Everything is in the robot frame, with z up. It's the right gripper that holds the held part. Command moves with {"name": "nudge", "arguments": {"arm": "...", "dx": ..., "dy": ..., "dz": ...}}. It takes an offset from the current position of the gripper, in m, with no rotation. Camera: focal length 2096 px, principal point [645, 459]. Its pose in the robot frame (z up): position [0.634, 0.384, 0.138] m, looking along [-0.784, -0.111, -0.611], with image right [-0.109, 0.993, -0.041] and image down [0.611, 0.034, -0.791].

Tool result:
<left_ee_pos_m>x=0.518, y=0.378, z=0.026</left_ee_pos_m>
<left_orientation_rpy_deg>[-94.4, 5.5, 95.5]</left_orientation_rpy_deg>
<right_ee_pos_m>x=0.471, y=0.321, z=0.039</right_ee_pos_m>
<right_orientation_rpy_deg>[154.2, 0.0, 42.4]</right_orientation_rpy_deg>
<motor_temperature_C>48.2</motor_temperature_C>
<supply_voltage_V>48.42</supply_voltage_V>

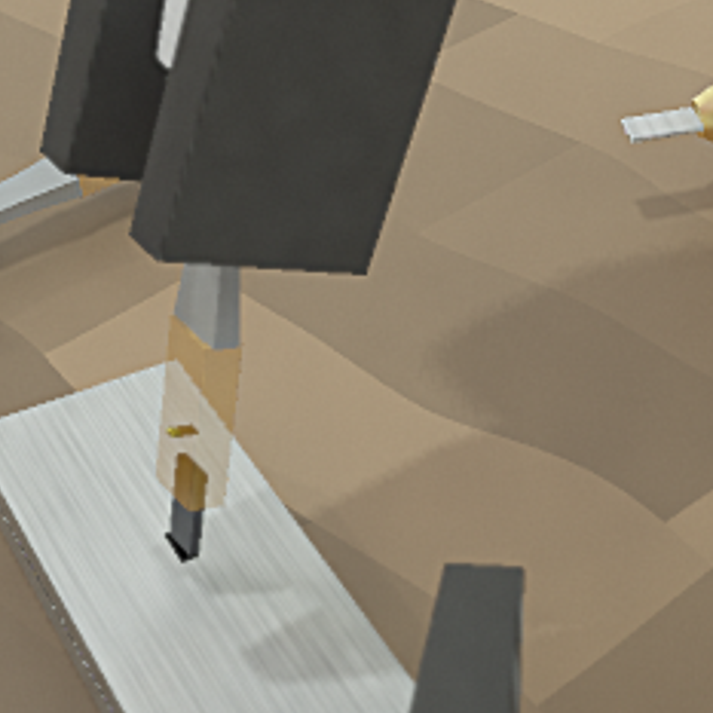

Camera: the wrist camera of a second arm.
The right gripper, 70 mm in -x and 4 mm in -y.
{"name": "nudge", "arguments": {"arm": "right", "dx": -0.070, "dy": -0.004, "dz": 0.000}}
